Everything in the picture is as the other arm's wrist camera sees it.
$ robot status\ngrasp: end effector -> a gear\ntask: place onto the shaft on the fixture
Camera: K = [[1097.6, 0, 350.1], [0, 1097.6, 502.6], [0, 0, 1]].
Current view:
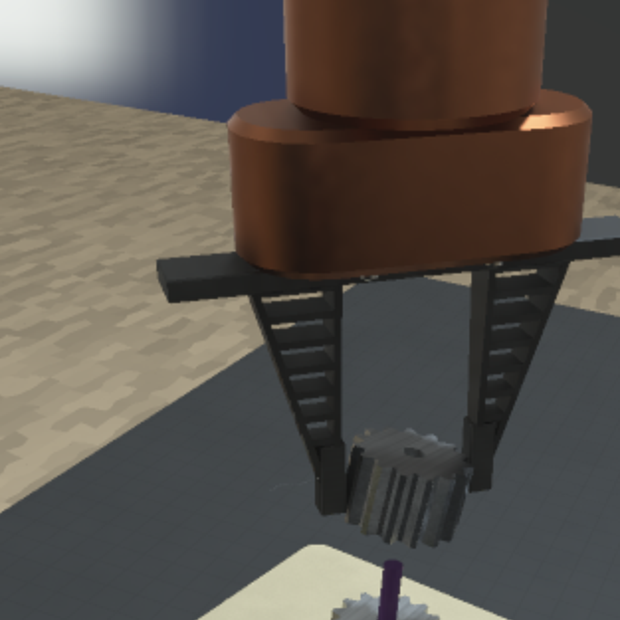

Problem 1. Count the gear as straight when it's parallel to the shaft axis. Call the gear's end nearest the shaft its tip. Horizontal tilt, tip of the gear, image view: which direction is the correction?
Right
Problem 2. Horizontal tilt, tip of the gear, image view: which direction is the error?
Left
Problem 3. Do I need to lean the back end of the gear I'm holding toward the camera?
Yes.
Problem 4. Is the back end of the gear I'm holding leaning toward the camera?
No.
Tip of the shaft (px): (393, 564)
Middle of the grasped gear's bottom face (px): (397, 517)
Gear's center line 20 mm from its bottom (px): (411, 459)
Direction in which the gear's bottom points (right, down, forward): [-0.20, 0.88, 0.43]
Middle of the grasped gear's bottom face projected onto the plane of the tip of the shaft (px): (391, 565)
